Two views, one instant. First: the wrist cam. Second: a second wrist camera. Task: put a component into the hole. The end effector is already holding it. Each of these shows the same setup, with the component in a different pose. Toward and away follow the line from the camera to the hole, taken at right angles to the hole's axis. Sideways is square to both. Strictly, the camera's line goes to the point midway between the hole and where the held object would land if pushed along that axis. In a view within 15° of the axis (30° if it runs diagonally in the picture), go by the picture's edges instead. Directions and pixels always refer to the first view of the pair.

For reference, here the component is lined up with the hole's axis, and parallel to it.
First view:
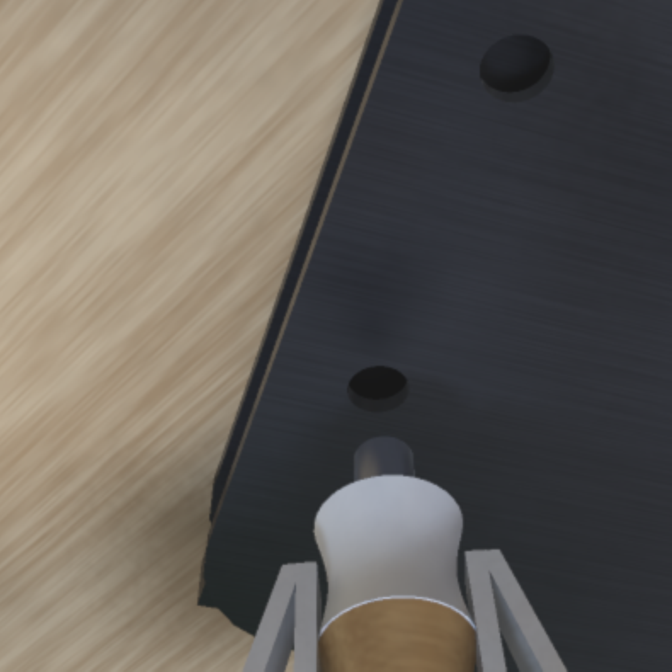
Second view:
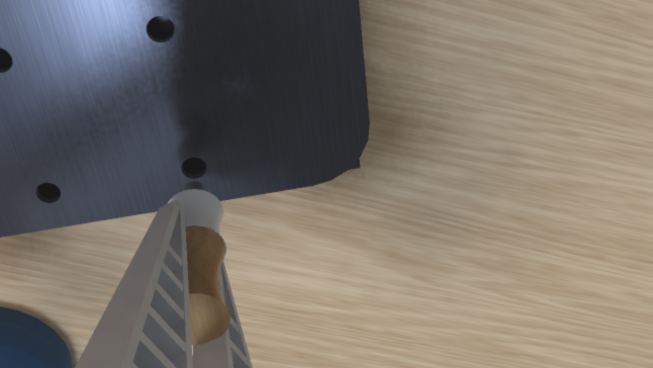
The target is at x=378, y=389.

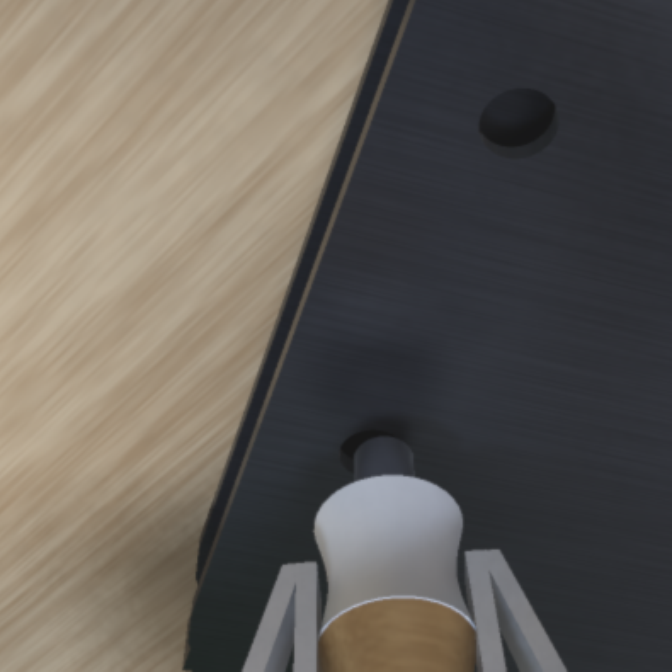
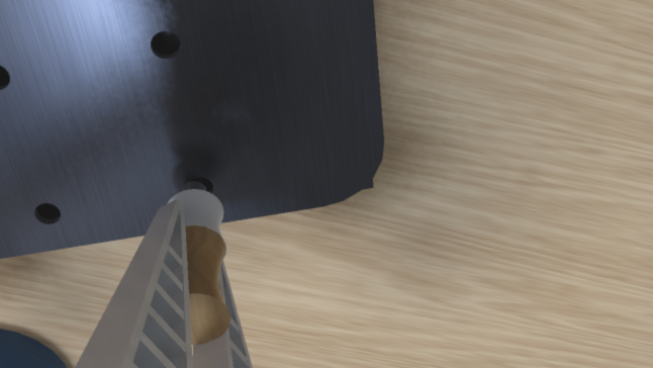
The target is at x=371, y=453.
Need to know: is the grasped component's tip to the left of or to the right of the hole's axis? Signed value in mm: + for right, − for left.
1
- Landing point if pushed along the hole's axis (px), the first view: x=382, y=446

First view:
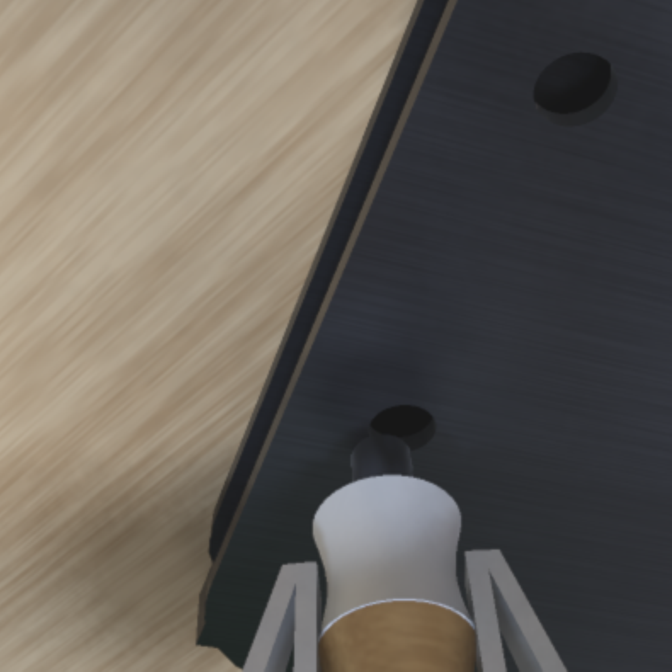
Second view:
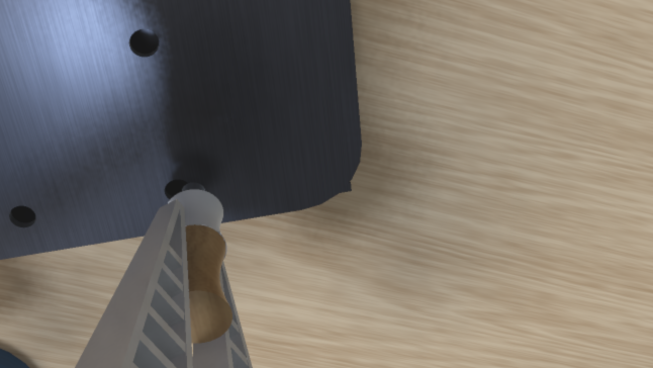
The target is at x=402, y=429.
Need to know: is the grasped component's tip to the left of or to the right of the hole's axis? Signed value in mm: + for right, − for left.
-3
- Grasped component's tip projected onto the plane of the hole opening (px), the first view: x=380, y=452

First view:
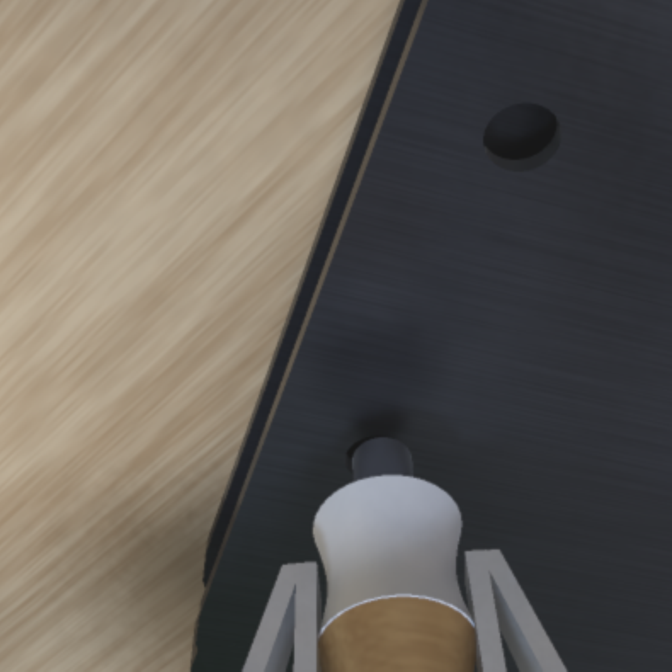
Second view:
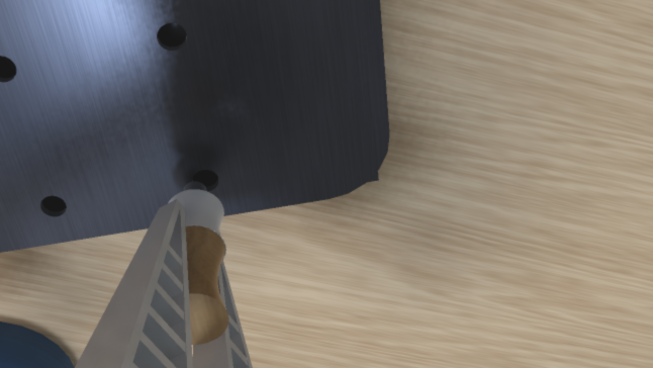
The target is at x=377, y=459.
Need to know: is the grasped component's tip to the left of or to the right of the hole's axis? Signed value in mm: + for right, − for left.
1
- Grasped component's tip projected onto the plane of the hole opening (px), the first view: x=380, y=439

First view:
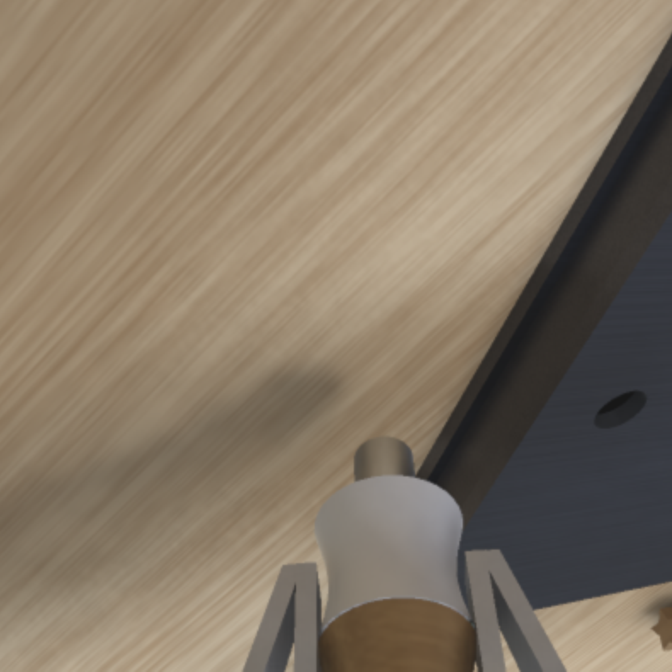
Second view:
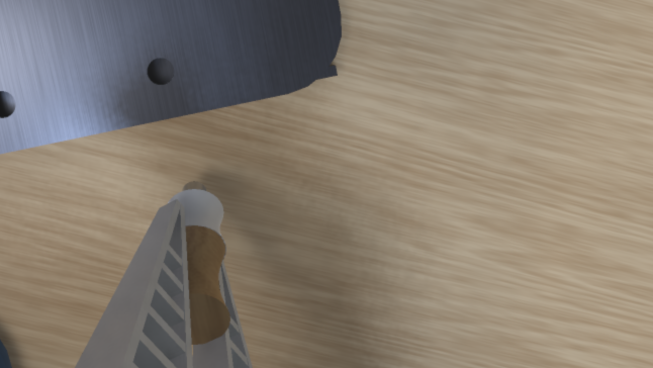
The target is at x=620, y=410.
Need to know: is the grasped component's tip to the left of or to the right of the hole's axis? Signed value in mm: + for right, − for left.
-28
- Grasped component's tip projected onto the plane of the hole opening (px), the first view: x=379, y=447

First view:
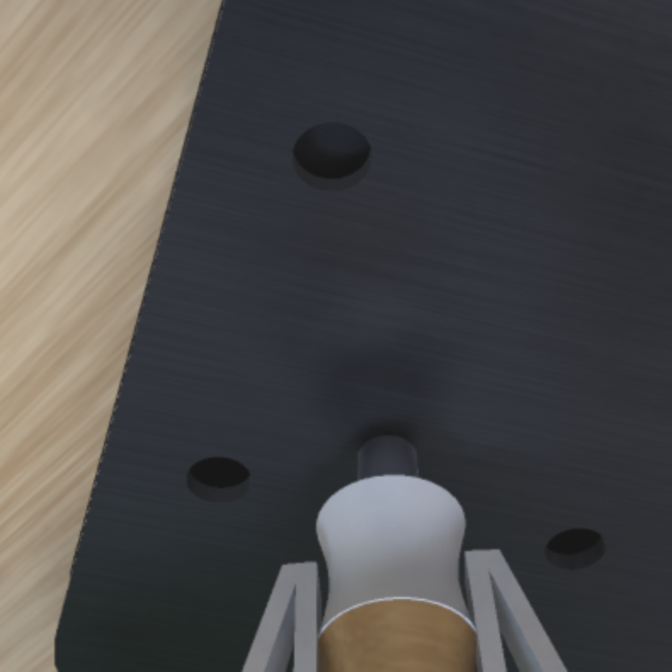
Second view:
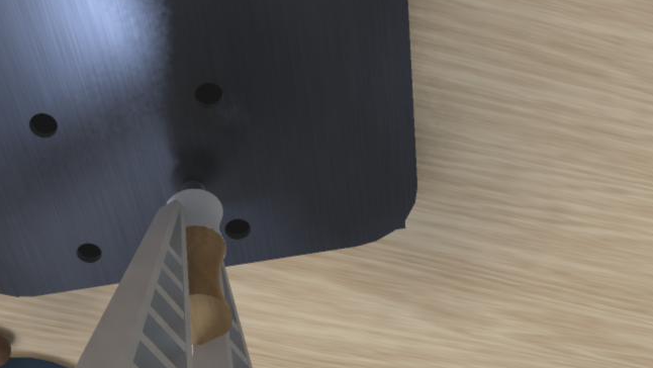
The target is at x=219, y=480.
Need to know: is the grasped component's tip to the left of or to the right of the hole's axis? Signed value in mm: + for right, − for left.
19
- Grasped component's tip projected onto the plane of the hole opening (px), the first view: x=386, y=449
